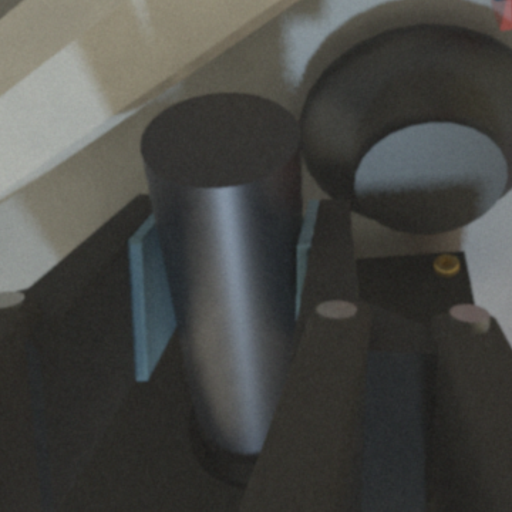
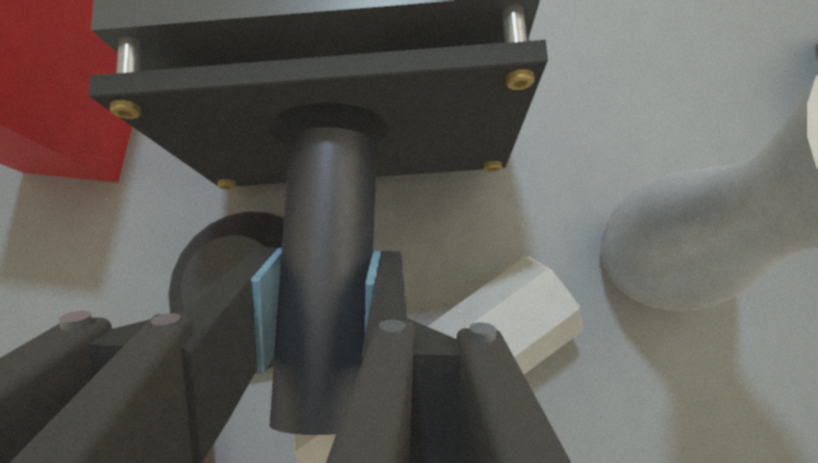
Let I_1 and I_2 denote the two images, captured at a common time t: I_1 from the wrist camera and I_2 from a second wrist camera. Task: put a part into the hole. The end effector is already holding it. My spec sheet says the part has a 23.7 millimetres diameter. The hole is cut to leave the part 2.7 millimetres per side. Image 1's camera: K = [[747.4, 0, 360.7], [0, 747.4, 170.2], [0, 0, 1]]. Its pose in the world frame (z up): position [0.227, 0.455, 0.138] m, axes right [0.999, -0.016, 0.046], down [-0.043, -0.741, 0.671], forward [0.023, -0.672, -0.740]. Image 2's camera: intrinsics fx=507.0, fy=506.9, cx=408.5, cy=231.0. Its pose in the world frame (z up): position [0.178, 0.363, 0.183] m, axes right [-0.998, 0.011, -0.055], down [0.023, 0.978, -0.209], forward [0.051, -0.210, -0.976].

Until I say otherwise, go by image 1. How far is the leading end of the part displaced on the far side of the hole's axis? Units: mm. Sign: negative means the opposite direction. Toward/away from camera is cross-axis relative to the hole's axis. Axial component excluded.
-1
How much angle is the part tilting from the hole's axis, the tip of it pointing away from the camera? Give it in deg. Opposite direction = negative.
-1
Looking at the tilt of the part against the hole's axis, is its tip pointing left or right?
Left
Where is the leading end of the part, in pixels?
(254, 411)
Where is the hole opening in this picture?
(264, 415)
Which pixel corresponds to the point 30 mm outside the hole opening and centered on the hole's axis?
(241, 333)
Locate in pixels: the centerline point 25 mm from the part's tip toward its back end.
(245, 337)
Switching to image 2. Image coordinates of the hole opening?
(330, 130)
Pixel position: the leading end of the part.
(334, 143)
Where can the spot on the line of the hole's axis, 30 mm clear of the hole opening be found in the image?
(332, 235)
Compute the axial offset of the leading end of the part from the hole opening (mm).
5
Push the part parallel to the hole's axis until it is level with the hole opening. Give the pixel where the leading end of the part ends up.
(333, 127)
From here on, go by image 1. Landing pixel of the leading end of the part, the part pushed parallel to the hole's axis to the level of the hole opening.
(257, 422)
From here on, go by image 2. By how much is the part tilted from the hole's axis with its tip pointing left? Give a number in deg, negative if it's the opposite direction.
-4
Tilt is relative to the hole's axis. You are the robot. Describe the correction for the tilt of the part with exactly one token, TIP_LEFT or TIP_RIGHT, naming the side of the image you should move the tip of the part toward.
TIP_LEFT
